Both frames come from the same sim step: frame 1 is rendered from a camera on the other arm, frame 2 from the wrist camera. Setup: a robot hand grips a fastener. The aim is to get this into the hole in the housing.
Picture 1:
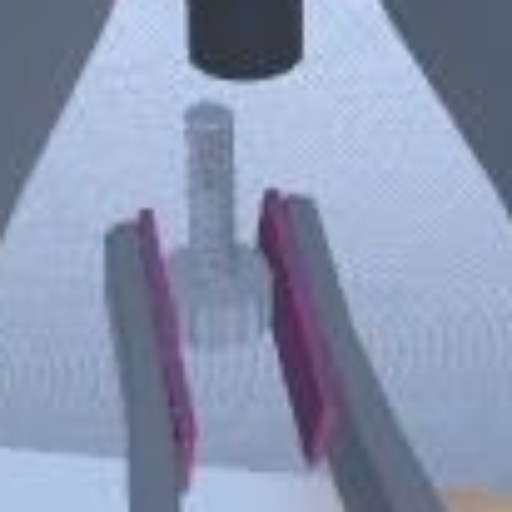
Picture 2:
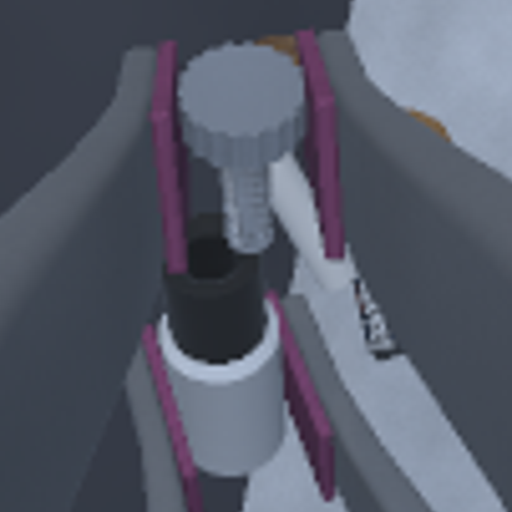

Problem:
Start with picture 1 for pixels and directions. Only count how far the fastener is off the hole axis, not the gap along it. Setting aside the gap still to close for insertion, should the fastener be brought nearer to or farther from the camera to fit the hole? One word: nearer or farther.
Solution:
farther
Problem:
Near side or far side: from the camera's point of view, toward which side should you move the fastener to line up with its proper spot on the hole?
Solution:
Far side
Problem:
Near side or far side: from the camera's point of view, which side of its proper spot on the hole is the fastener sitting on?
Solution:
Near side
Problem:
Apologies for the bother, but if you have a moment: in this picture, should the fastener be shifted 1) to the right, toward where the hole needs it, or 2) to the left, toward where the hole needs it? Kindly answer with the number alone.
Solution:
1
